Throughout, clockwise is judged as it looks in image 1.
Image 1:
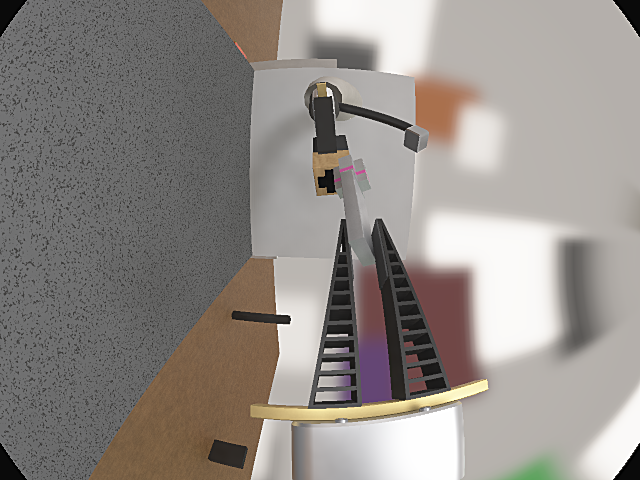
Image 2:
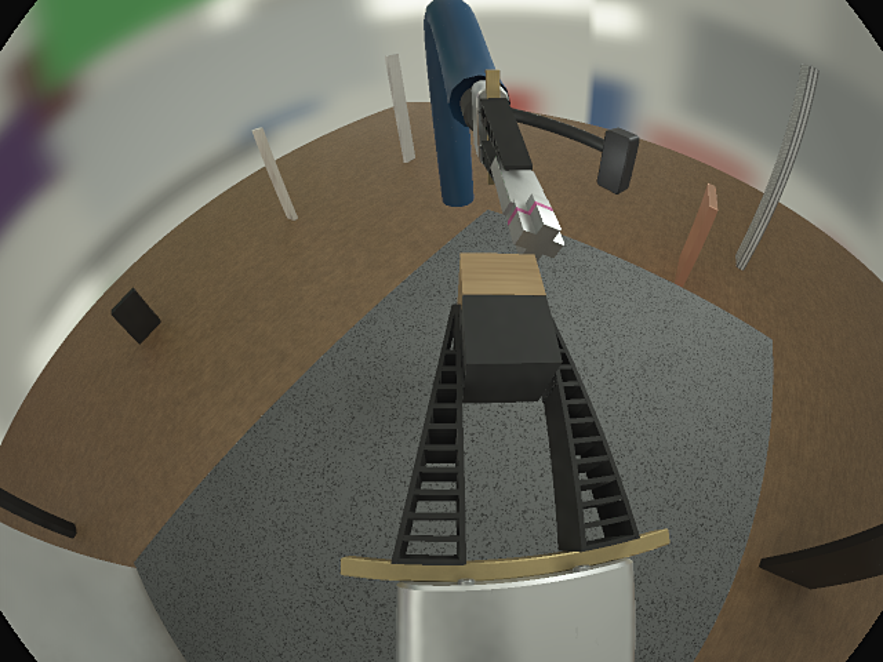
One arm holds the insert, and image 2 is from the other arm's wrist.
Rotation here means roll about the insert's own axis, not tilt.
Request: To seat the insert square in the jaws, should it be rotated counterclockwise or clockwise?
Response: Clockwise

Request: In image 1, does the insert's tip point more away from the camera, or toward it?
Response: Away
